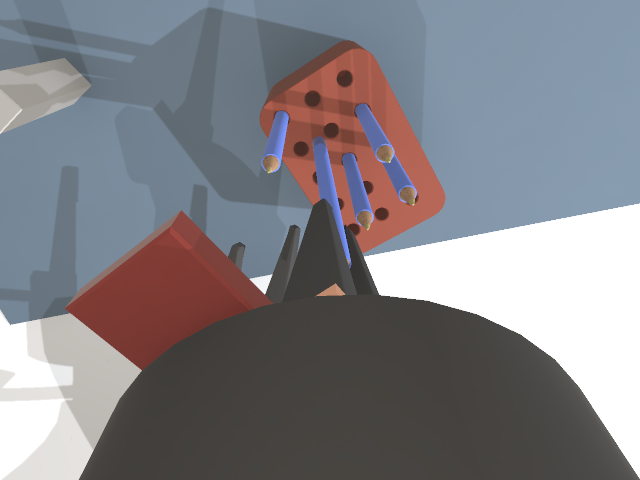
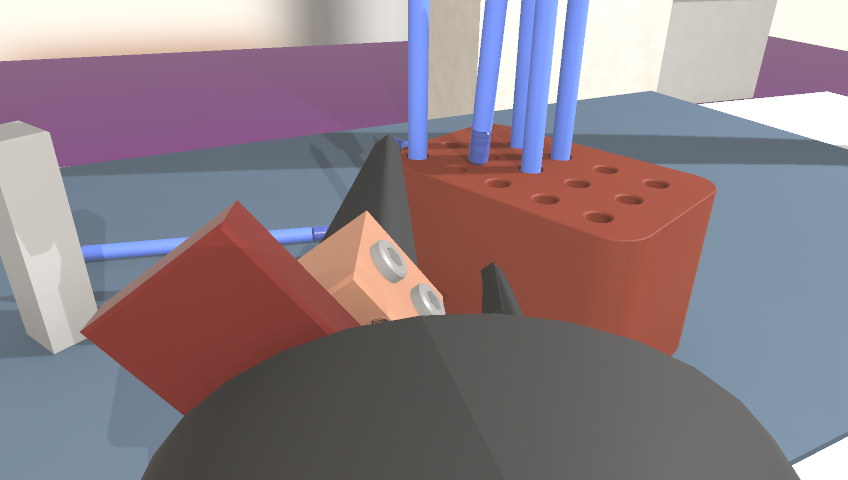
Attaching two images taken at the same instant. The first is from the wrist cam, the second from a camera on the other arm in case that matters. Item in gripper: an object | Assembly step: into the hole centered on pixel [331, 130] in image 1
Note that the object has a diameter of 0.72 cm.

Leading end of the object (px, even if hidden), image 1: [318, 142]
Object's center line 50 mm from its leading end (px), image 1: [325, 178]
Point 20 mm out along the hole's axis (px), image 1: [333, 140]
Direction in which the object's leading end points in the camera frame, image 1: [-0.06, -0.51, 0.86]
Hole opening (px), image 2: [489, 156]
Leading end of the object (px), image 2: [477, 162]
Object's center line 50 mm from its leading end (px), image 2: [494, 21]
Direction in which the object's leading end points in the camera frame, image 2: [-0.06, 0.86, 0.50]
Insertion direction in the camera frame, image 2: [-0.01, 0.89, 0.45]
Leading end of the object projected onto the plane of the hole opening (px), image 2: [477, 163]
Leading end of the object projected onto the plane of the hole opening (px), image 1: [318, 142]

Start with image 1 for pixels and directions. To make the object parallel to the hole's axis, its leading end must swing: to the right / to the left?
Right

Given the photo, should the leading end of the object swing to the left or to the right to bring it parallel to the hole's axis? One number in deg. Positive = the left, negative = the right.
-2

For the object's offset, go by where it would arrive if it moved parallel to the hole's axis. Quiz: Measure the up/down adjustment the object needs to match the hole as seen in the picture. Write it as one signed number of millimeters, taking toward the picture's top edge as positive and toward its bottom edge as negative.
+6.2 mm

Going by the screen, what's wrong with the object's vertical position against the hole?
It's low

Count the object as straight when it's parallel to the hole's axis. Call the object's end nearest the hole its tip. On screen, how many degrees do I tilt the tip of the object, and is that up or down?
4°, down

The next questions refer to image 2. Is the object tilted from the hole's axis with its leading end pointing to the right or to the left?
Left

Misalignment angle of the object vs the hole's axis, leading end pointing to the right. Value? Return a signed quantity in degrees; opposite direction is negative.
-3
